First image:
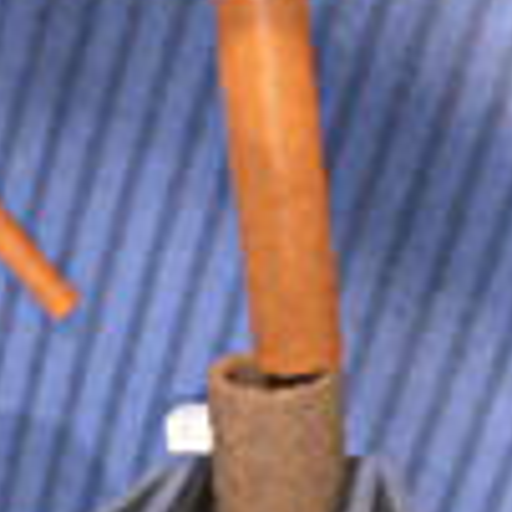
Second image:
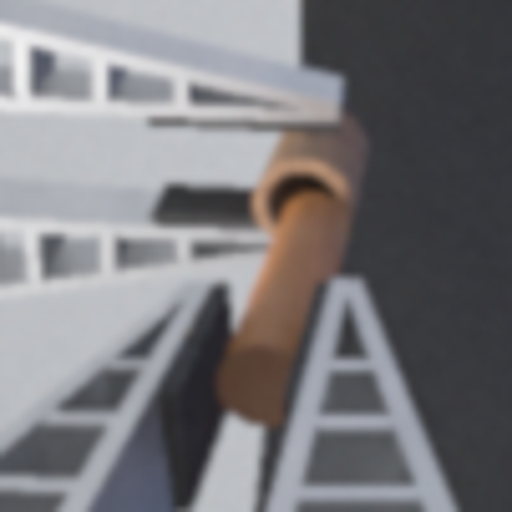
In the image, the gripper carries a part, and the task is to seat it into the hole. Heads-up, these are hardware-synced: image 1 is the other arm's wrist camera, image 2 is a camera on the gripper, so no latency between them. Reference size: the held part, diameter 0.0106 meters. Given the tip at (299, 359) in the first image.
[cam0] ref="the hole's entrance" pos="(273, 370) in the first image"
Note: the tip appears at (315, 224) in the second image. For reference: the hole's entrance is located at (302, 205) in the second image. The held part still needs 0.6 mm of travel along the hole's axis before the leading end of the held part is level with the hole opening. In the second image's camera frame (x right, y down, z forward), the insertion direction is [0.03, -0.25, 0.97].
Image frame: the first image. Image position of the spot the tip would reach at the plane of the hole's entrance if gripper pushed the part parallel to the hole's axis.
(299, 364)

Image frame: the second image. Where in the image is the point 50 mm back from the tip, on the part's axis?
(272, 356)

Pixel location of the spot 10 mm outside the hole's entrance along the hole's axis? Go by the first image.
(269, 287)

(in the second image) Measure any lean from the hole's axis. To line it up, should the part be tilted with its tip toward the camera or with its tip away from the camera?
Tilt it 5° with its tip toward the camera.

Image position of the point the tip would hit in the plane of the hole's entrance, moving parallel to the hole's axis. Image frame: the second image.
(315, 222)

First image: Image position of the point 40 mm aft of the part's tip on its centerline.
(259, 14)

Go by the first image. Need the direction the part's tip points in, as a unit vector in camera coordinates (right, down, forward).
[0.08, 0.97, 0.23]

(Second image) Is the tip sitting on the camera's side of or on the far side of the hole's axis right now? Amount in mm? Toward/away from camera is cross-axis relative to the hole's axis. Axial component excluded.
far side, 2.1 mm

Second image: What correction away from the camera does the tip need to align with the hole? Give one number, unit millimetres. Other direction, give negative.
-2.1

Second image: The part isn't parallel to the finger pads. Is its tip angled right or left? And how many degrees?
0 deg

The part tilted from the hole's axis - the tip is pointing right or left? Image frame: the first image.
right
